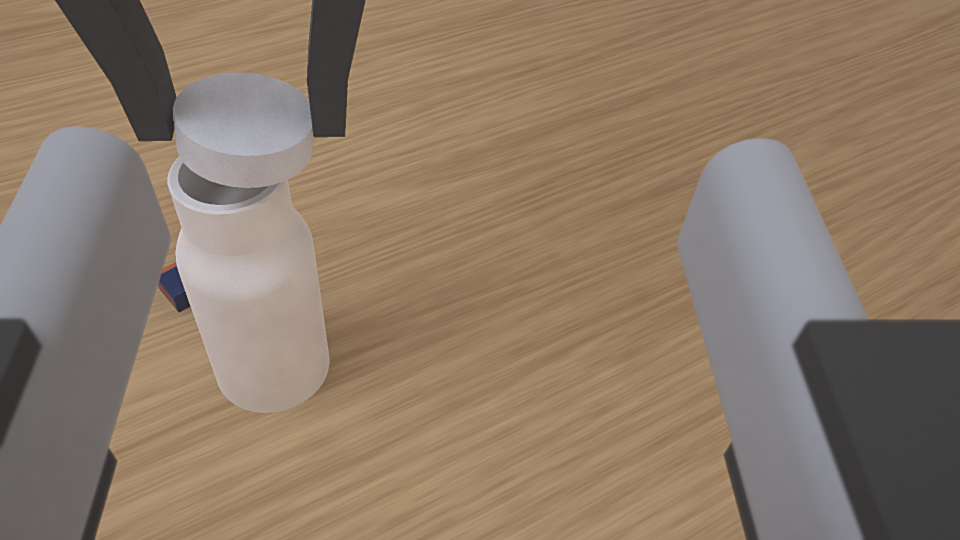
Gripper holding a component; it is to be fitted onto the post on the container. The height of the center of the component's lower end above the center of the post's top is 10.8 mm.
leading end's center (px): (246,144)
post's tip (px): (227,171)
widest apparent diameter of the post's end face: 115 px
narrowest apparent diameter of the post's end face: 73 px
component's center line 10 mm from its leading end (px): (245,118)
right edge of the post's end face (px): (282,162)
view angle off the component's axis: 51°
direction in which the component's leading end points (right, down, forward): [-0.20, 0.66, 0.72]
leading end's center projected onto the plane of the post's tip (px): (251,170)
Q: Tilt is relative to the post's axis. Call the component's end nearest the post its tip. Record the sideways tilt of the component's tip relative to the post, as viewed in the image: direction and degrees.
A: Left, 8°
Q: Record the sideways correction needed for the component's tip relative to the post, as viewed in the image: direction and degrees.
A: Right, 8°
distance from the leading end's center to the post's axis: 8 mm
